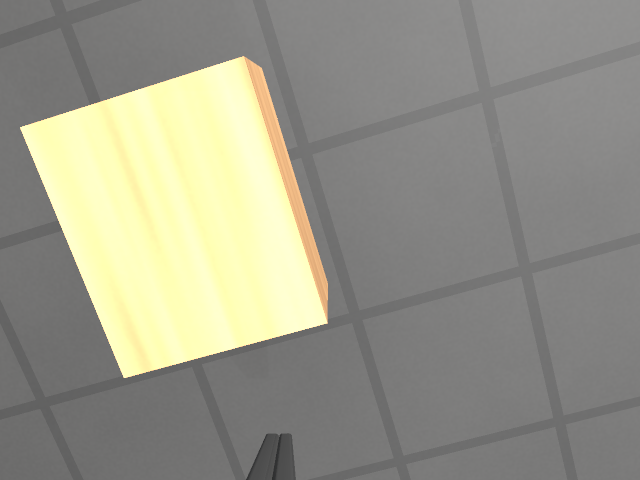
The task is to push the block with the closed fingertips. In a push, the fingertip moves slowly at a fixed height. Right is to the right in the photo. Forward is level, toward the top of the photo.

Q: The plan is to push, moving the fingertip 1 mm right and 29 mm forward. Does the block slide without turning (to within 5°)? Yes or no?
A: No

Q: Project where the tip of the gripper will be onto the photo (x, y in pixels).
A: [285, 300]

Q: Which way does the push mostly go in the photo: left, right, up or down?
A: up
